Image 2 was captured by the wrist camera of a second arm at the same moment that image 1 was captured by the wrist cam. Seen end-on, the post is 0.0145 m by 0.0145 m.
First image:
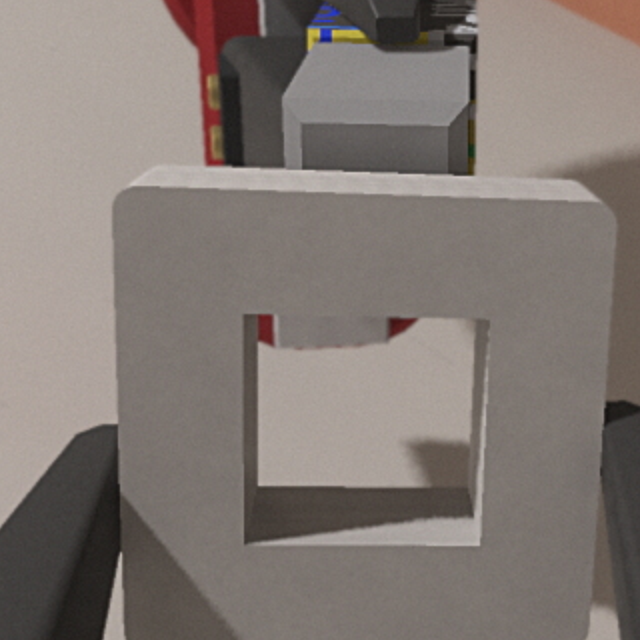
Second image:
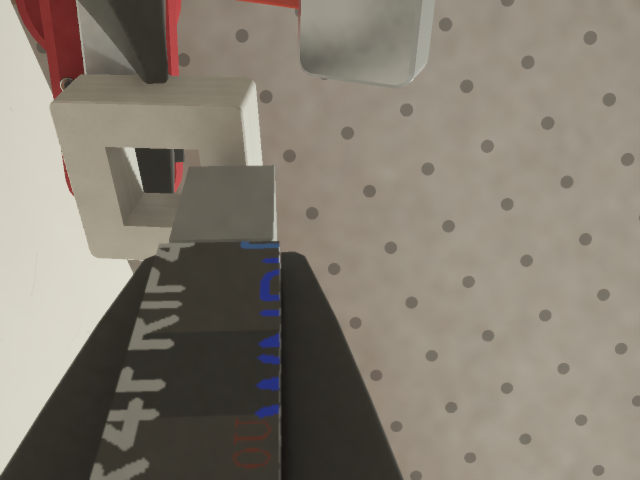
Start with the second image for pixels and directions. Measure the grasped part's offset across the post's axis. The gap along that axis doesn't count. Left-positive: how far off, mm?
13 mm
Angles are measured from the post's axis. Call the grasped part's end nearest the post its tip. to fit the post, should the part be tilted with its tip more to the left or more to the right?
right
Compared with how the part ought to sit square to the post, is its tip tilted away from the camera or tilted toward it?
Away from the camera
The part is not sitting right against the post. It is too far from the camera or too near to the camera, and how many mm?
Too far from the camera, by 5 mm.
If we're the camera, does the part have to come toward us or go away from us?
toward us
